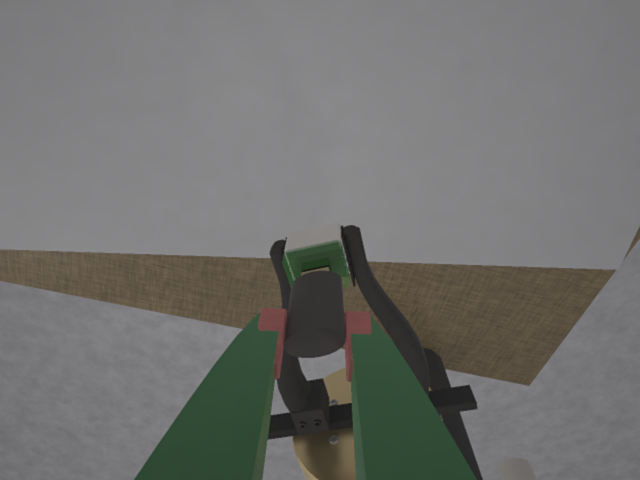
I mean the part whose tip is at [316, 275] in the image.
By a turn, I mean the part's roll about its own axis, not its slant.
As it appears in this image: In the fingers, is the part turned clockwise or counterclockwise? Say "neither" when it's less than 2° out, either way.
counterclockwise

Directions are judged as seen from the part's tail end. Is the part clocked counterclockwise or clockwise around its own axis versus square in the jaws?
counterclockwise
